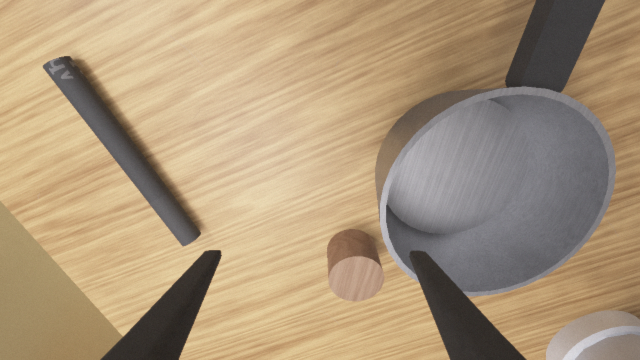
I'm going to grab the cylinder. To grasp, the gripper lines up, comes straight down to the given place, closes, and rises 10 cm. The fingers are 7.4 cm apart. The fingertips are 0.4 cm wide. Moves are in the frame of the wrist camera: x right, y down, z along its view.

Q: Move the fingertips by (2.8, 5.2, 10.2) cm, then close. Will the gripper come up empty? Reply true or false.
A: true

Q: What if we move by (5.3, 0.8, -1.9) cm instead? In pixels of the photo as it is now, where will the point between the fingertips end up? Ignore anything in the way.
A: (475, 290)

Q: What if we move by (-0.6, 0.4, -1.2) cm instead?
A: (299, 272)
